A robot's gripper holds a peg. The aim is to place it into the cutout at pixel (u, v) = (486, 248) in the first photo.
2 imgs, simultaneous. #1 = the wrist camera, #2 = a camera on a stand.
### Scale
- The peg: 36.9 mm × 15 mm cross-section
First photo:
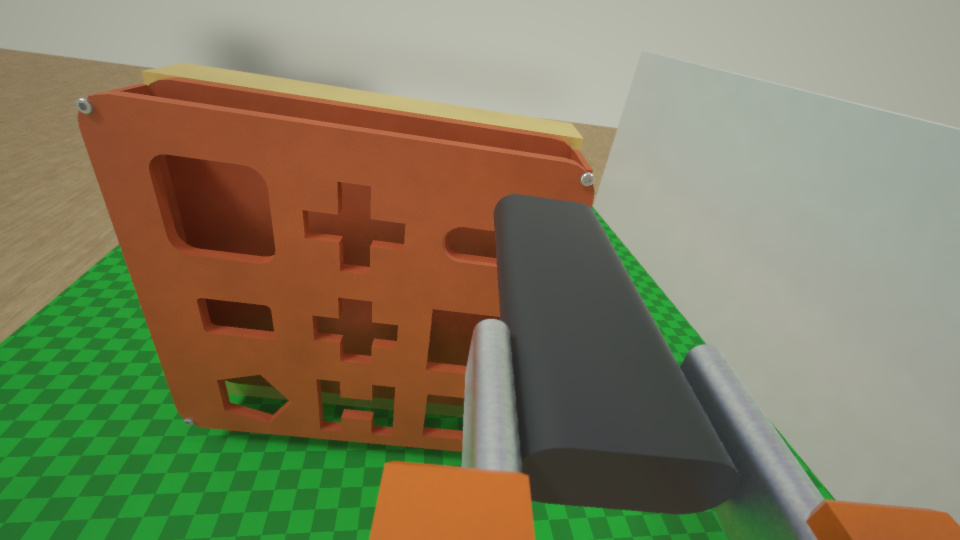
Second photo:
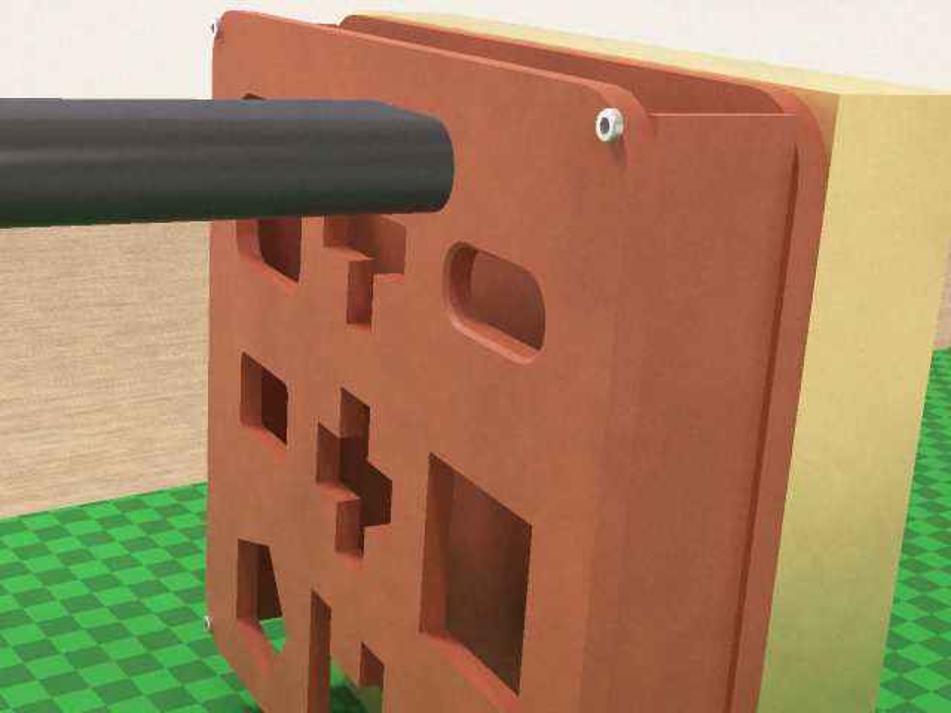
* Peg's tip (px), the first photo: [544, 218]
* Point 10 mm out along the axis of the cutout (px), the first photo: [487, 259]
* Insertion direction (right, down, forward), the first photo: [0.00, -0.53, 0.85]
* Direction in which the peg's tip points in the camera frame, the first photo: [0.00, -0.53, 0.85]
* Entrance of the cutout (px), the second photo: [490, 301]
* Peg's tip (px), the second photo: [401, 154]
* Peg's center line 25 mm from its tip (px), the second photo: [257, 156]
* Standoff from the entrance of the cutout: 28 mm
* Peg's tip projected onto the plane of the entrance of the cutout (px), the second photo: [546, 152]
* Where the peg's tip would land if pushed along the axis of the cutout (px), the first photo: [535, 189]
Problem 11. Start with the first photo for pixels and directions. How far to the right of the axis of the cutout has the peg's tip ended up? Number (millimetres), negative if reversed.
24
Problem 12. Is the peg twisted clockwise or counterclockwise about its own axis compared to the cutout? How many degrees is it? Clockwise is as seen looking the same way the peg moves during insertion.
0 degrees
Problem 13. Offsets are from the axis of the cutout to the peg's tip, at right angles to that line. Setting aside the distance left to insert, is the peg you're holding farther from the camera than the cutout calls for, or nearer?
Nearer
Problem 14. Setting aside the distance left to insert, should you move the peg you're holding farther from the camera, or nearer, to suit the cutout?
Farther
